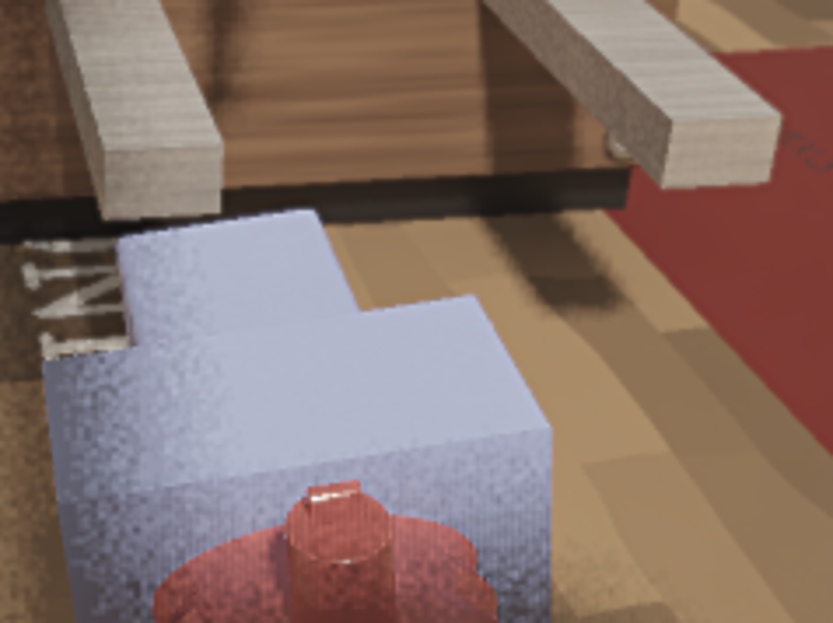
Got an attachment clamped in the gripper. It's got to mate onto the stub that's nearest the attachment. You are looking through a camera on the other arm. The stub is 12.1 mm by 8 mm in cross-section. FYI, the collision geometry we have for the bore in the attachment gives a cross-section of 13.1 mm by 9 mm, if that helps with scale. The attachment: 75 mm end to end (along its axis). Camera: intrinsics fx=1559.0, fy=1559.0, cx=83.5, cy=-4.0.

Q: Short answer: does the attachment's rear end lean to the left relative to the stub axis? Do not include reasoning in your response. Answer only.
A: Yes

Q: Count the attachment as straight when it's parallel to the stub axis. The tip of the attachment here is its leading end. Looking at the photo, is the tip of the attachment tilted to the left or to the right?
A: To the right.

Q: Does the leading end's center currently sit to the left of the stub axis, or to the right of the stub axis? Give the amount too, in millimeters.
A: 2 mm right

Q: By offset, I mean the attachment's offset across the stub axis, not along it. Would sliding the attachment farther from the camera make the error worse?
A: No

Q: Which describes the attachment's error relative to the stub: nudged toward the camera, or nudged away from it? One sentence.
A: It's nudged toward the camera.

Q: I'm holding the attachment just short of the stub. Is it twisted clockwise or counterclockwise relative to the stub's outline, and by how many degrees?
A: Counterclockwise, 7 degrees.
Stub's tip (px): [163, 182]
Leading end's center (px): [221, 286]
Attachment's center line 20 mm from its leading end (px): [269, 438]
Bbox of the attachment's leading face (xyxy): [114, 205, 324, 364]
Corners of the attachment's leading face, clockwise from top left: [114, 236], [315, 205], [324, 334], [130, 364]
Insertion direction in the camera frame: [-0.13, -0.38, 0.92]
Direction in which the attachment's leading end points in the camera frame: [-0.09, -0.38, 0.92]
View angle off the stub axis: 31°
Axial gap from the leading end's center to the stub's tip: 27 mm
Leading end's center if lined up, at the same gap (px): [218, 336]
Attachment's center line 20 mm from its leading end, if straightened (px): [280, 438]
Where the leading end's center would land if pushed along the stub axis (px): [165, 138]
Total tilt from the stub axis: 2°
